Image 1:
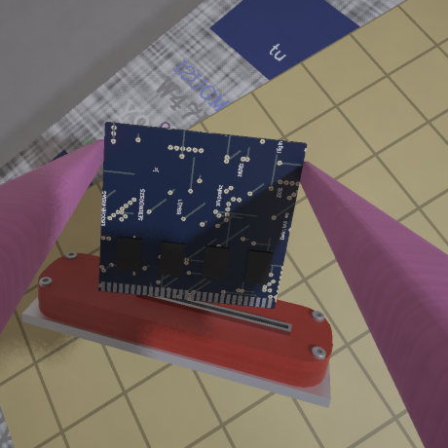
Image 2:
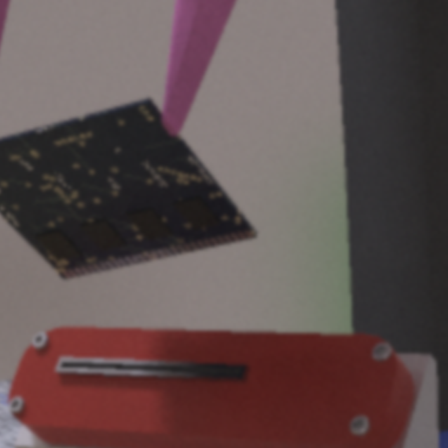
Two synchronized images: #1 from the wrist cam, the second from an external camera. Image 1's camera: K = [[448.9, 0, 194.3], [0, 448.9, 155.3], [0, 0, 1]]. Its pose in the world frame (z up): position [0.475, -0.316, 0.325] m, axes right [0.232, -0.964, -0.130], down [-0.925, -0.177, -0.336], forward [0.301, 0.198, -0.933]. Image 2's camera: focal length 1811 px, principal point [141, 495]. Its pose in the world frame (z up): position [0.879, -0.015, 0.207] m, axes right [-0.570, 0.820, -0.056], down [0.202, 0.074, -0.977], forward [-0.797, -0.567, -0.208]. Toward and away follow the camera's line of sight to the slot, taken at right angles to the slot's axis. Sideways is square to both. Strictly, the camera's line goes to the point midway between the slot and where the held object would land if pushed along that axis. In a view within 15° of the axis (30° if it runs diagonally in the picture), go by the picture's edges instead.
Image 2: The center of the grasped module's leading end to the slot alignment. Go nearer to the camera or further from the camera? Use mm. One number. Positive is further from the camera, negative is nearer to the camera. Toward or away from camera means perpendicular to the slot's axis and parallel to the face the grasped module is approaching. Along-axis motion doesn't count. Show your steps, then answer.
Image 2: leading end at [158, 257], slot at [147, 367]
Image 1: leading end at [186, 298], slot at [212, 308]
Let g be the gap along the axis, d the offset away from image 2's camera, and s the offset to the right in image 2
s ≈ 22.5 mm
In image 2 it looks 19.1 mm out along the axis: 0.69 g + 0.73 d - 0.02 s = 19.1
In image 1 it looks 1.6 mm out along the axis: 0.79 g - 0.42 d - 0.45 s = 1.6
Solving: g = 19.4 mm, d = 8.5 mm
=> -8.5
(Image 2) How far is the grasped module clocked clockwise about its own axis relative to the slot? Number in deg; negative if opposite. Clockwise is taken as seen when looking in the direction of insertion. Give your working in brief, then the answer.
Across its leading end, its midline runs from [67, 277] to [254, 236]
Matched to the slot, that would run from [72, 257] to [249, 257]
So it's rolled about 13° anticlockwise
=> -13
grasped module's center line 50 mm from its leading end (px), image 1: [203, 160]
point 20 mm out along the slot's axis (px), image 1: [218, 265]
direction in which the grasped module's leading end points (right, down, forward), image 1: [-0.10, 0.94, 0.33]
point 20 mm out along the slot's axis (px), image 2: [111, 330]
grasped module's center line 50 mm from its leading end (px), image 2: [62, 148]
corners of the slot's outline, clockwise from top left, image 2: [64, 361], [239, 368], [237, 374], [62, 367]
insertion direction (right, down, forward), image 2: [0.48, 0.44, 0.76]
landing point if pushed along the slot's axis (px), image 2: [191, 294]
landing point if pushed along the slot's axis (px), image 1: [181, 344]
